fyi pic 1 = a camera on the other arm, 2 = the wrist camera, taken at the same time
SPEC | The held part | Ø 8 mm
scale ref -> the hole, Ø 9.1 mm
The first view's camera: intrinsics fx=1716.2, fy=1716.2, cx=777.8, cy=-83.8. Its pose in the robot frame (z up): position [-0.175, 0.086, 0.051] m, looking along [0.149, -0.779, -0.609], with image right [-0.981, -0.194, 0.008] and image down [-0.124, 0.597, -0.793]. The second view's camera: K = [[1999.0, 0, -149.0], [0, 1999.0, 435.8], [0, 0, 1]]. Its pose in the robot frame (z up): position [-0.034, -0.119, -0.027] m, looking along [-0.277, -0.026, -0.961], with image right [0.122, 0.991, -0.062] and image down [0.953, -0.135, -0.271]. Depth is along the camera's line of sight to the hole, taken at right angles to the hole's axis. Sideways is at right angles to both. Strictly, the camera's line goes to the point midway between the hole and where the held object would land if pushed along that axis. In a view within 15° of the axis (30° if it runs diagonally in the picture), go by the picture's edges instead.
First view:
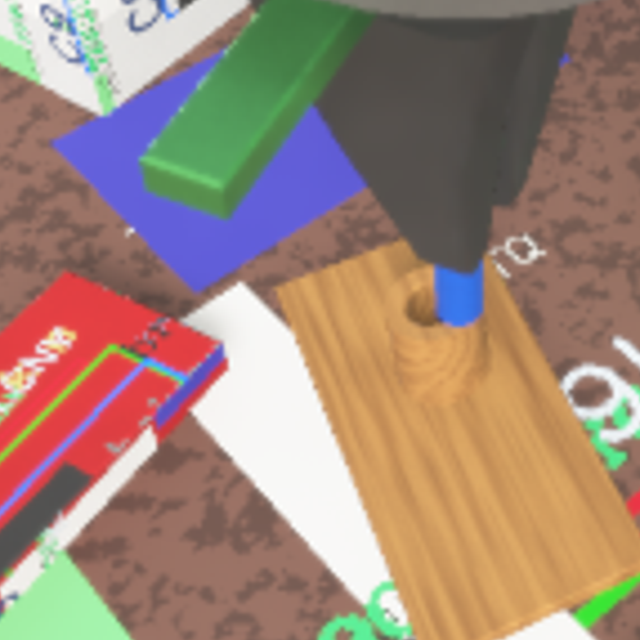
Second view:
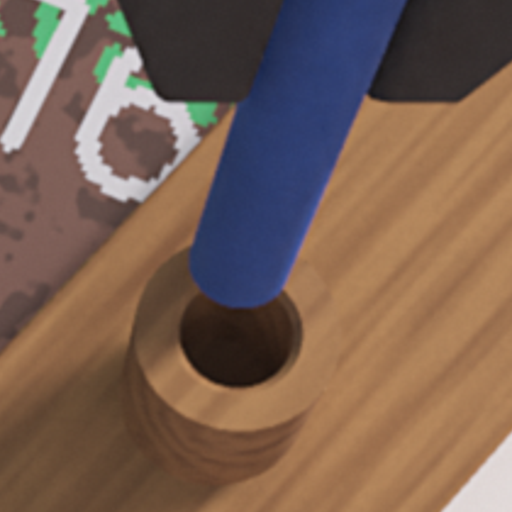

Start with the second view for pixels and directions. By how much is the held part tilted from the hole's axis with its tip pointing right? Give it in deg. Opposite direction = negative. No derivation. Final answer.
0
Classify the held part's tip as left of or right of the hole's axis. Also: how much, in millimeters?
left, 1.7 mm
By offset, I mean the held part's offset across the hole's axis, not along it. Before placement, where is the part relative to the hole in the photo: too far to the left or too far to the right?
It's too far to the left.
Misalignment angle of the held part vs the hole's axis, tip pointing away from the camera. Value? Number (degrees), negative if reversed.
-8
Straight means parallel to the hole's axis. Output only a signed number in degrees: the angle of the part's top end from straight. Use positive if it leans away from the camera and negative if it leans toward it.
8
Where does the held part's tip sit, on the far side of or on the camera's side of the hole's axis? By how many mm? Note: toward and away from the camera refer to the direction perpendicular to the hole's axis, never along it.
far side, 5.0 mm
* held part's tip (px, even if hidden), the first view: (459, 308)
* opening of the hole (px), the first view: (432, 301)
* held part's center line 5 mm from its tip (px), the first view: (459, 291)
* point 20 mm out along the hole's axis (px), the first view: (418, 221)
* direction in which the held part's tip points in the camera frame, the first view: [-0.12, 0.72, 0.68]
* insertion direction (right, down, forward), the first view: [-0.01, 0.79, 0.61]
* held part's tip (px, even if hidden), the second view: (237, 266)
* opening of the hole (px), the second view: (237, 331)
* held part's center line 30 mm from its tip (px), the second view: (317, 50)
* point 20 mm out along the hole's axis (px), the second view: (272, 239)
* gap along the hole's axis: 0.6 mm
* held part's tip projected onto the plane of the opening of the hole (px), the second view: (236, 269)
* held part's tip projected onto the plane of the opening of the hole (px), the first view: (460, 310)
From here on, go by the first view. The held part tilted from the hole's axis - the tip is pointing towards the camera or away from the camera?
away
